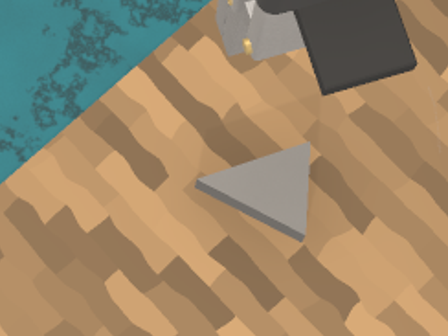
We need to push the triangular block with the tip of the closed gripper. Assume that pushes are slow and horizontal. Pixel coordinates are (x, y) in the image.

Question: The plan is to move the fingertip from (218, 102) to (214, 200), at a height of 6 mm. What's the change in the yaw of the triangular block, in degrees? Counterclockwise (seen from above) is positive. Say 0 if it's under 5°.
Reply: 37
